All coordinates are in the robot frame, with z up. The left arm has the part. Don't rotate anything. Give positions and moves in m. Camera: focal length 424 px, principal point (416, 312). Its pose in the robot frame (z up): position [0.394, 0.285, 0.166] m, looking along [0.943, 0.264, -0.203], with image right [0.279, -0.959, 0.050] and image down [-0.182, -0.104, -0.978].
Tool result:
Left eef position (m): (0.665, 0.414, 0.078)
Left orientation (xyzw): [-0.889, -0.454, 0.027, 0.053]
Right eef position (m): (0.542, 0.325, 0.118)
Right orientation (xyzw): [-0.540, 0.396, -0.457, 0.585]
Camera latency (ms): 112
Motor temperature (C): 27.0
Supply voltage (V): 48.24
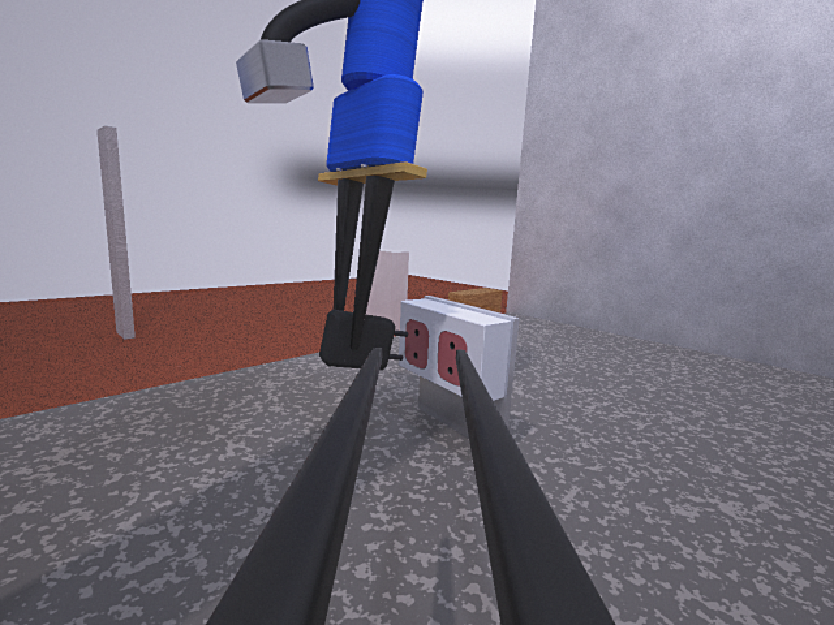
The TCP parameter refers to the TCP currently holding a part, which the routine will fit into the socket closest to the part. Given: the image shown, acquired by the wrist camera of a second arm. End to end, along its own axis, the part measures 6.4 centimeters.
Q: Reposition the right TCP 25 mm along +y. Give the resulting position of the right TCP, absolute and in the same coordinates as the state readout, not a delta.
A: (0.542, 0.350, 0.118)
